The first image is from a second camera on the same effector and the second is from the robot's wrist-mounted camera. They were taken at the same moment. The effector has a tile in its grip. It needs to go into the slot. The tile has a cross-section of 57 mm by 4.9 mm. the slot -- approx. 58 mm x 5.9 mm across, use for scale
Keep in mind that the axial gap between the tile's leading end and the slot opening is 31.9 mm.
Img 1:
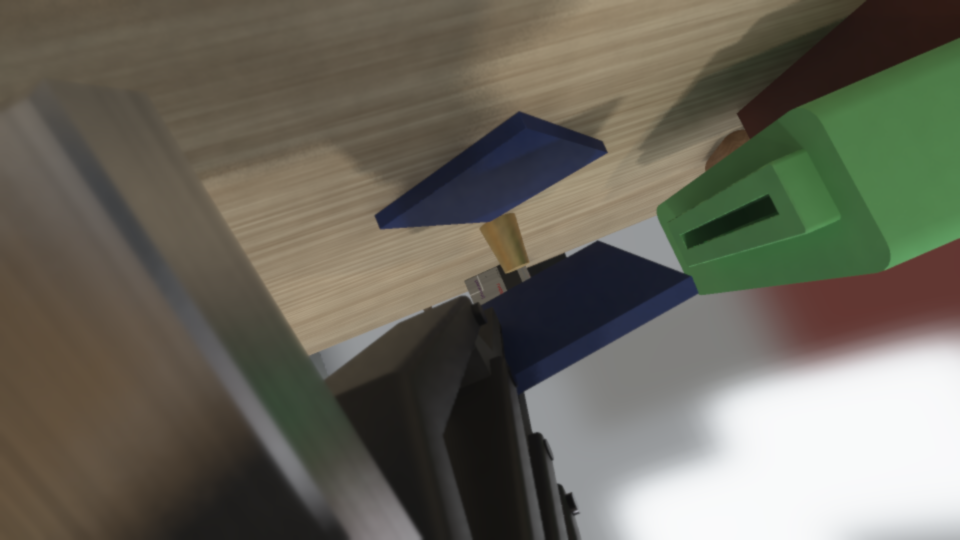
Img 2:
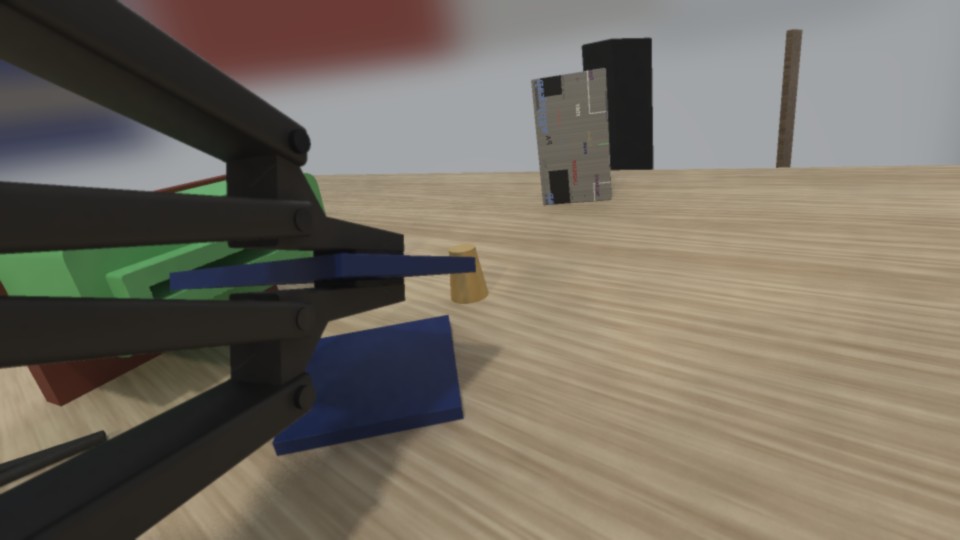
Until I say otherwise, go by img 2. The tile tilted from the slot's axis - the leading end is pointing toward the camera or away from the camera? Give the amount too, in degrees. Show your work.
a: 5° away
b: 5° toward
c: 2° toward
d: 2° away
Leading end at (260, 278)
50 mm back along its center line: (374, 268)
If it were straight, that would be at (379, 285)
The difference has a component of 4.8 px toward the camera
At about 2.3 px/mm, that's 4.8 / 2.3 = 2.1 mm
Its back end leans asin(2.1 / 50) = 2° that way, so its leading end points away from the camera
So: d
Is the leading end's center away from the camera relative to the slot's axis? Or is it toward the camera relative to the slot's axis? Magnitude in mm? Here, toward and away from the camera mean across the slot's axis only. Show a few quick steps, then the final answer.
Img 2: leading end at (260, 278), slot at (228, 263)
Img 1: leading end at (638, 261), slot at (719, 226)
Let g be the gap along the axis, d the offset away from img 2's camera, and s the offset downward in img 2
s ≈ 4.8 mm
In img 2 it looks 9.5 mm out along the axis: 0.57 g + 0.82 d - 0.02 s = 9.5
In img 1 it looks 23.1 mm out along the axis: 0.89 g + 0.42 d - 0.19 s = 23.1
Solving: g = 31.9 mm, d = -10.5 mm
So: Toward, 10.5 mm
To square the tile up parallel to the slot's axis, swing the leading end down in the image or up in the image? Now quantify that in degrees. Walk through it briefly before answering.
Leading end at (260, 278)
50 mm back along its center line: (374, 268)
If it were straight, that would be at (379, 285)
The difference has a component of 16.6 px up in the image
At about 3.53 px/mm, that's 16.6 / 3.53 = 4.7 mm
Its back end leans asin(4.7 / 50) = 5° that way, so its leading end points down in the image
So: Up, 5°
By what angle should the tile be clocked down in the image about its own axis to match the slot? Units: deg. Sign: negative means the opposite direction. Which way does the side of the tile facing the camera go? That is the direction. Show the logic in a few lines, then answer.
Across its leading end, its midline runs from (260, 271) to (261, 285)
Matched to the slot, that would run from (258, 271) to (263, 285)
So it's rolled about 21° up in the image
So: 21
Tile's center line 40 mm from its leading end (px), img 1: (520, 327)
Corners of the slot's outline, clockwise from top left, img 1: (680, 235), (767, 193), (778, 214), (687, 249)
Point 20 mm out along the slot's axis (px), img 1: (662, 251)
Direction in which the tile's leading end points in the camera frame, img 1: [0.87, -0.49, 0.02]
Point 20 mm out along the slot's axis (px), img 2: (264, 265)
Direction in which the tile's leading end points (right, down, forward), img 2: [-0.87, 0.06, 0.49]
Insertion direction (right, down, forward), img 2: [-0.89, -0.03, 0.45]
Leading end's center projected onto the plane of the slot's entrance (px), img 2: (201, 275)
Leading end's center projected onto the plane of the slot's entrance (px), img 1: (737, 218)
